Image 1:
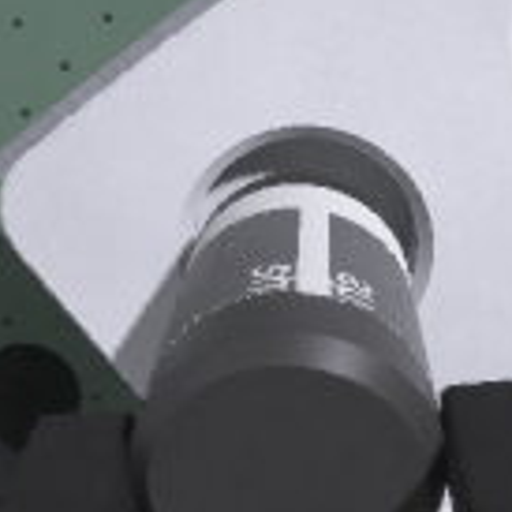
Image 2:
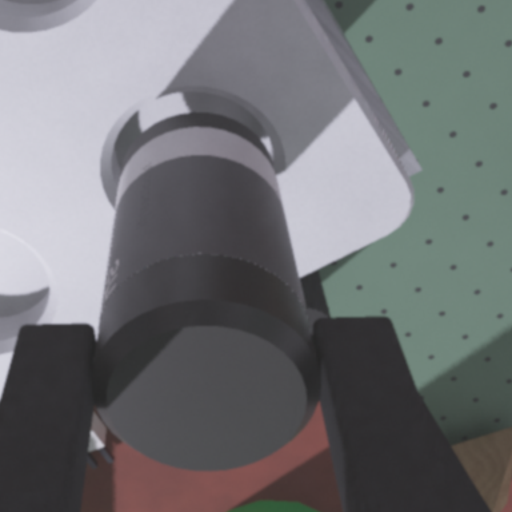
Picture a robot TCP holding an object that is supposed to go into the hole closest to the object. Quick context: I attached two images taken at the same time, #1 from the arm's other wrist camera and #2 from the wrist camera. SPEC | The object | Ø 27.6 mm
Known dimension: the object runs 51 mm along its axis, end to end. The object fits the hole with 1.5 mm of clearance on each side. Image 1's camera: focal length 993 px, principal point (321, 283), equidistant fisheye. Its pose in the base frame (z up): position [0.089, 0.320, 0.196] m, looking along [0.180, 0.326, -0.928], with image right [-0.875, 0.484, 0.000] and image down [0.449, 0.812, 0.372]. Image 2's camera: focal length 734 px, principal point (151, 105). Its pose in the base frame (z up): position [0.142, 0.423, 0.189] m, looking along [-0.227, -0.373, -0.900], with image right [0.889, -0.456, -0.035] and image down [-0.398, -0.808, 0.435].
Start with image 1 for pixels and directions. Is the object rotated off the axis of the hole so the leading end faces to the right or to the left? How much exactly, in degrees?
0 deg
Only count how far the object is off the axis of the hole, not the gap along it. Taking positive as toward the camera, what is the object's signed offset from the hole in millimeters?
-1.3 mm
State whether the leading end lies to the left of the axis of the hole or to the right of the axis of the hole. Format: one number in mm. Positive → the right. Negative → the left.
-0.7
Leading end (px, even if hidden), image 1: (298, 269)
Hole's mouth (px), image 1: (305, 251)
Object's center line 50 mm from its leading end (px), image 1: (287, 481)
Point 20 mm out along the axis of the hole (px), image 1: (302, 311)
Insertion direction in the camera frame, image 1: [0.00, -0.37, 0.93]
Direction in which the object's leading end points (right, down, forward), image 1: [0.00, -0.37, 0.93]
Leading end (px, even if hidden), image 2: (197, 175)
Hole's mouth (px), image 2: (192, 170)
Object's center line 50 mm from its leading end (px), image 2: (205, 393)
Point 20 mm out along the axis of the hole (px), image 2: (194, 234)
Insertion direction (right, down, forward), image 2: [0.03, -0.44, 0.90]
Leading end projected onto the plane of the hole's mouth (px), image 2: (196, 165)
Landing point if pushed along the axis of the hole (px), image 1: (299, 260)
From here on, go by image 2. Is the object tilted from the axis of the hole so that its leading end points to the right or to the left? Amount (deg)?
0 deg
